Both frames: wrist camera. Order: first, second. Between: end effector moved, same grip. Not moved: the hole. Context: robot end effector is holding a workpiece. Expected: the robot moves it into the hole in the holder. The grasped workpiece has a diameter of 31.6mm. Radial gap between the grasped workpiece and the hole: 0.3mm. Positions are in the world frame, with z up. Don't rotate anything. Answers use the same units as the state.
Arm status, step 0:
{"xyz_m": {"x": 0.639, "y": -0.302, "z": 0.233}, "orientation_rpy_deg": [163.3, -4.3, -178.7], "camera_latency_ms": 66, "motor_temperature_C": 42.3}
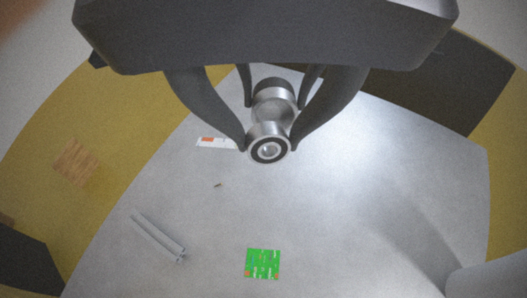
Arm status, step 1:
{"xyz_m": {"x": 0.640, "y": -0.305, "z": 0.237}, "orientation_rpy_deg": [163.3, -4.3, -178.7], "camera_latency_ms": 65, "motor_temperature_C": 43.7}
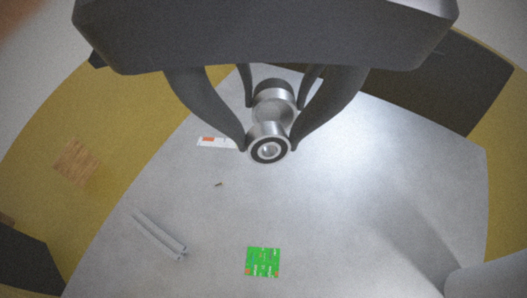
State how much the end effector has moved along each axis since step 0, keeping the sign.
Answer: {"x": 0.001, "y": -0.003, "z": 0.004}
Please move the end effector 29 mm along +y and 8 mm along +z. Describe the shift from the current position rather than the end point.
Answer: {"x": 0.000, "y": 0.029, "z": 0.008}
